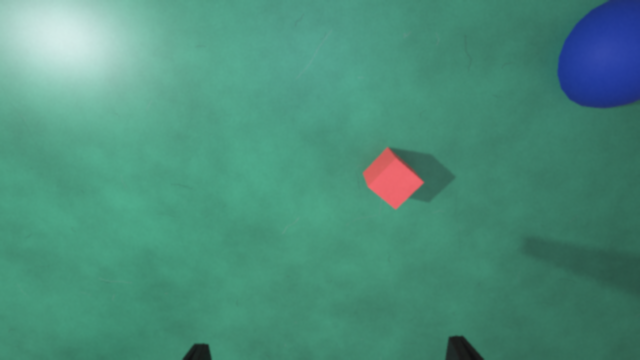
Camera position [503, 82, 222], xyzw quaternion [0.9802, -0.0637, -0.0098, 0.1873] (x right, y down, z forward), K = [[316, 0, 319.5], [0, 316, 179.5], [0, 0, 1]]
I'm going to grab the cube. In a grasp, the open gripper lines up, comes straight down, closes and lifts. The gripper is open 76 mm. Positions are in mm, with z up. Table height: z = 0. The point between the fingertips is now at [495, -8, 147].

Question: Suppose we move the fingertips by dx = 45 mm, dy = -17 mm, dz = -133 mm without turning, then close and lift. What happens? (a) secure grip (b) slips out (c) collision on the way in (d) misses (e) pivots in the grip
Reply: b

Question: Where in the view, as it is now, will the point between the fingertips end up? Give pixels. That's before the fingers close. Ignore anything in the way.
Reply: [386, 203]

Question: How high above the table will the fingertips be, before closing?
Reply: 15 mm

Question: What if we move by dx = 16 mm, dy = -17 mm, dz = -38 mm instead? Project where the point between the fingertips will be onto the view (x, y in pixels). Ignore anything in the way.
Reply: [365, 302]

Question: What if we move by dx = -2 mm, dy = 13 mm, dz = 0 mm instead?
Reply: [318, 322]

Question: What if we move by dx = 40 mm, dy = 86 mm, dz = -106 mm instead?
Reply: [378, 53]

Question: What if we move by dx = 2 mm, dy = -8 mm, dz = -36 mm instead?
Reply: [332, 294]

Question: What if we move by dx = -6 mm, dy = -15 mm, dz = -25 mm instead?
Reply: [316, 327]

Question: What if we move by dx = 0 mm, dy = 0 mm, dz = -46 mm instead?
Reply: [325, 264]
